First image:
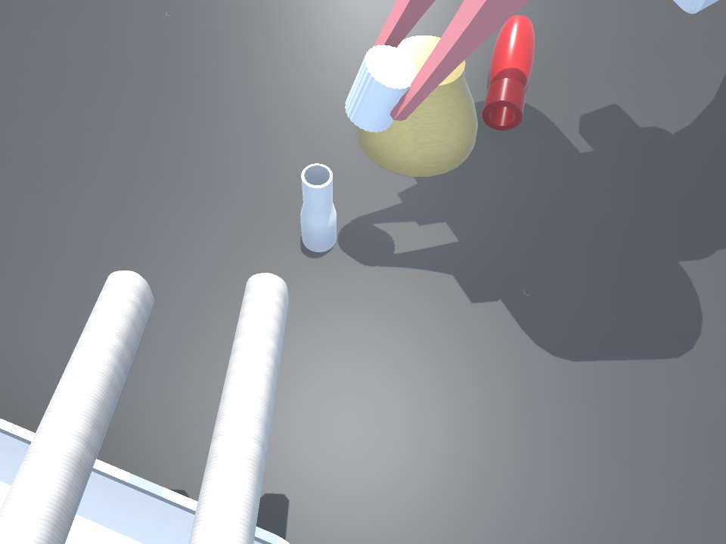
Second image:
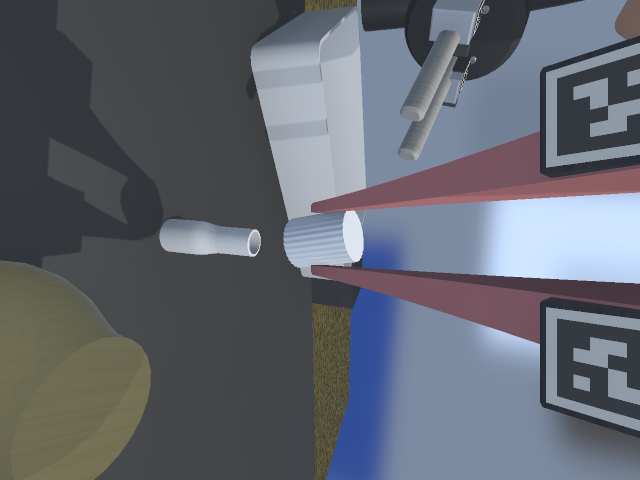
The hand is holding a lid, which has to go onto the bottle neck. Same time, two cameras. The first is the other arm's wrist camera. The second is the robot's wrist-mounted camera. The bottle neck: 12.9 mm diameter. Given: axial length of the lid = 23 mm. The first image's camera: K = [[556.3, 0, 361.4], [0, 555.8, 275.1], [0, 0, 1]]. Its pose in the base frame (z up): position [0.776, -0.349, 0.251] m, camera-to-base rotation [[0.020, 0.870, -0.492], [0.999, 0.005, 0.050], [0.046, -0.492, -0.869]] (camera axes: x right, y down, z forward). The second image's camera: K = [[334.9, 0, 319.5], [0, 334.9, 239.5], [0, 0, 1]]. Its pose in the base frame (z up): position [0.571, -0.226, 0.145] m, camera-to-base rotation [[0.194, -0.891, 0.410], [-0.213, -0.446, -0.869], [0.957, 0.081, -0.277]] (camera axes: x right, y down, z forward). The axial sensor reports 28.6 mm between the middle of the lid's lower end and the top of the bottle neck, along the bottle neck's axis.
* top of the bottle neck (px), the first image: (317, 175)
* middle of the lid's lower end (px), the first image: (369, 111)
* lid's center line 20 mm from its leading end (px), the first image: (388, 73)
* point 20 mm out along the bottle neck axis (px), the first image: (315, 141)
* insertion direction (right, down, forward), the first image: [-0.05, 0.49, 0.87]
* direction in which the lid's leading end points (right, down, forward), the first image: [-0.31, 0.39, 0.86]
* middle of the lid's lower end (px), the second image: (297, 242)
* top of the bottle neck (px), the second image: (254, 242)
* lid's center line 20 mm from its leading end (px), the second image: (345, 236)
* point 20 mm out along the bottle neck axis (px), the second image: (294, 246)
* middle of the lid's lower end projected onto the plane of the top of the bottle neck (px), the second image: (231, 236)
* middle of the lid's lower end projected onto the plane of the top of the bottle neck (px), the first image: (365, 162)
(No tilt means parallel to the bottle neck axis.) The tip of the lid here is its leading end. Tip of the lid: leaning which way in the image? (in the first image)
Left
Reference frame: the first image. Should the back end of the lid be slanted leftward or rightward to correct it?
It should be slanted leftward.
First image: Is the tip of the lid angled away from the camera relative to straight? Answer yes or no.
yes
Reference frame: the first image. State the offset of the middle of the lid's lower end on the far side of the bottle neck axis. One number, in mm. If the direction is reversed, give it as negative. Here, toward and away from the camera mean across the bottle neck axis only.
+7.4
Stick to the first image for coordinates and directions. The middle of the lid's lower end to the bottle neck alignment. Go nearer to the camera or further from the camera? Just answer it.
nearer
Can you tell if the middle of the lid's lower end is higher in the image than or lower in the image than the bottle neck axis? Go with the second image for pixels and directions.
higher
